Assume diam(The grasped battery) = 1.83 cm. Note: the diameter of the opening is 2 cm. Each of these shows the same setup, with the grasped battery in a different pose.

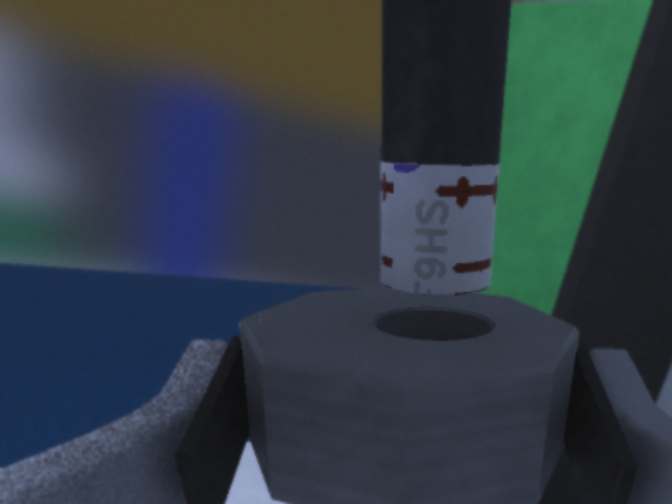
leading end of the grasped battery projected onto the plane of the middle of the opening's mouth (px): (433, 322)

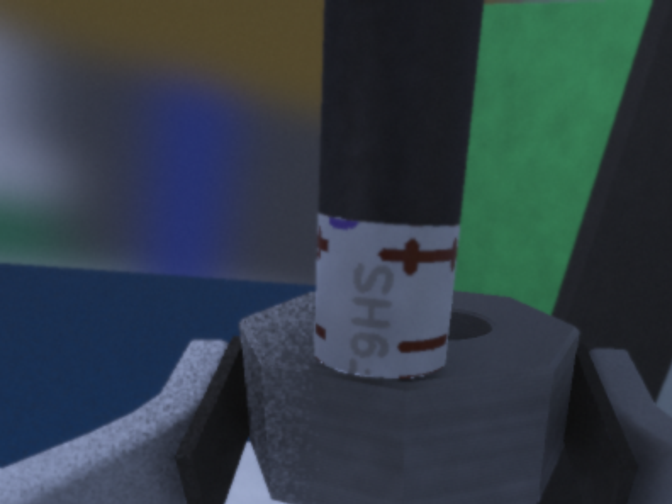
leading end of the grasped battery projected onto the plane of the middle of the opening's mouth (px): (380, 363)

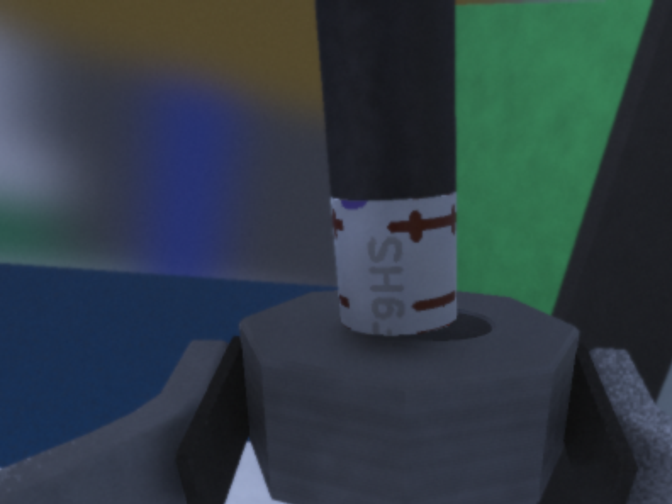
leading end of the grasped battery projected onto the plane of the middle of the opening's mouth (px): (398, 335)

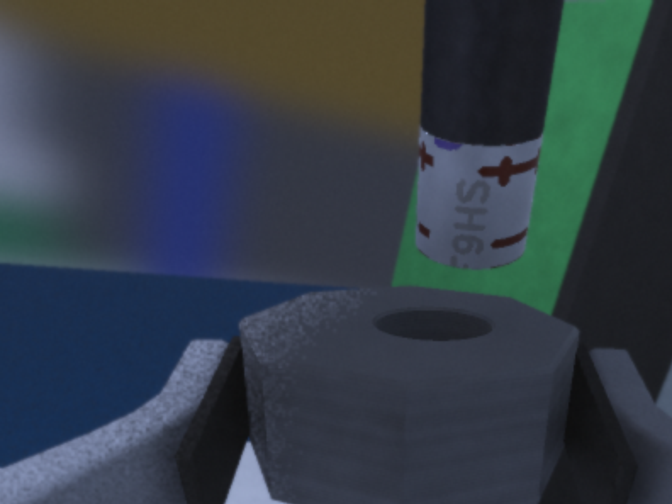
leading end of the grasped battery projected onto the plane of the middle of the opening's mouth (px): (465, 318)

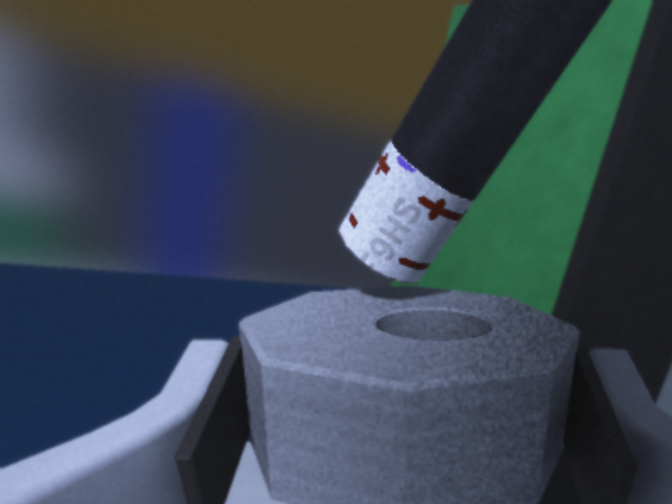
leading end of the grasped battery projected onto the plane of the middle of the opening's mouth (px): (379, 294)

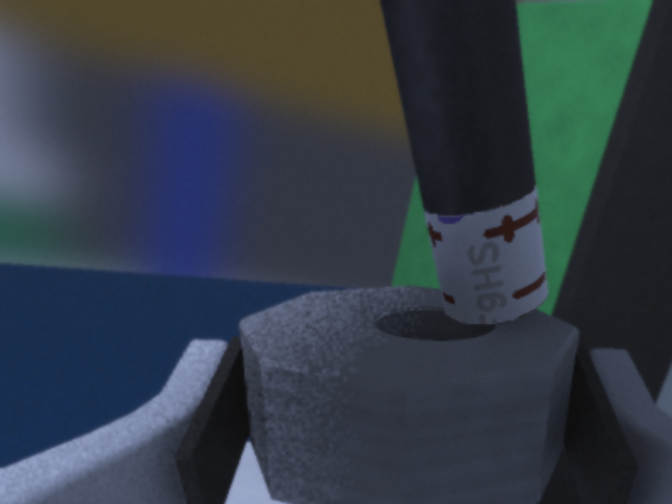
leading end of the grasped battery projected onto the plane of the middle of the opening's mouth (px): (494, 315)

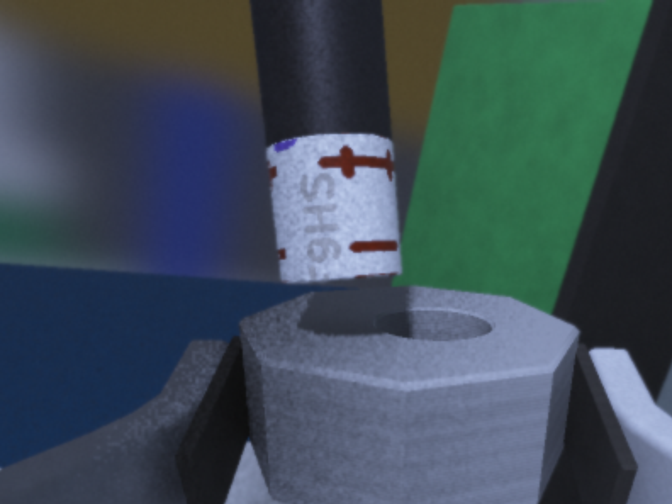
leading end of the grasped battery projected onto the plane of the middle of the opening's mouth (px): (343, 336)

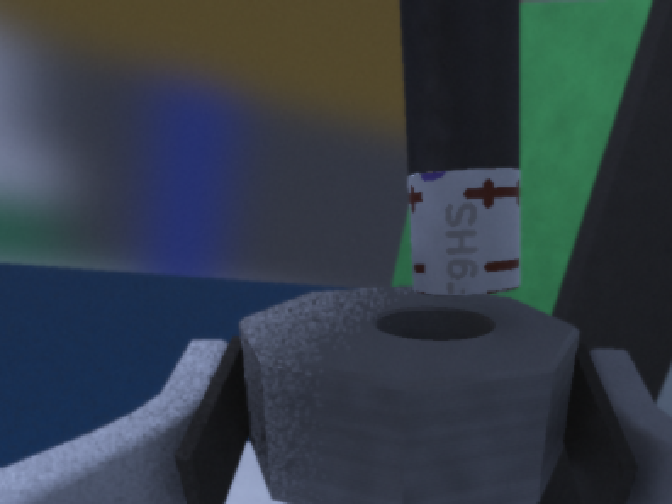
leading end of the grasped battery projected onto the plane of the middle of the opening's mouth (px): (464, 317)
